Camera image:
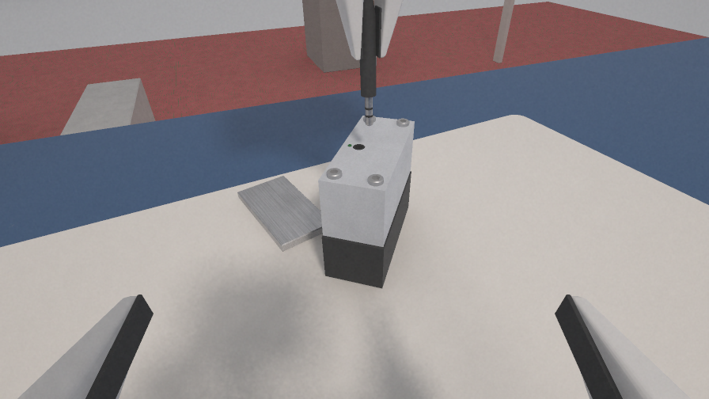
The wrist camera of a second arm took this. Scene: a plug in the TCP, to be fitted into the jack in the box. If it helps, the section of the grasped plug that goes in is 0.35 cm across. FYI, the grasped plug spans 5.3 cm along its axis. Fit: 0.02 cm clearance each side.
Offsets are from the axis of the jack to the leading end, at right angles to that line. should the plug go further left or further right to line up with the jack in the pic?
further left
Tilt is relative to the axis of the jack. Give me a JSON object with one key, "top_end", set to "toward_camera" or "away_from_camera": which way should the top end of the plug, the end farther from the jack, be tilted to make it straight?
{"top_end": "toward_camera"}
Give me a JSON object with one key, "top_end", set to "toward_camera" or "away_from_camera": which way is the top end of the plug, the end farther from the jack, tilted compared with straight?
{"top_end": "away_from_camera"}
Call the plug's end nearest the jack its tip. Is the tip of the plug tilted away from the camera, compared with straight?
No
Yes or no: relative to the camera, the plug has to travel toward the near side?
No
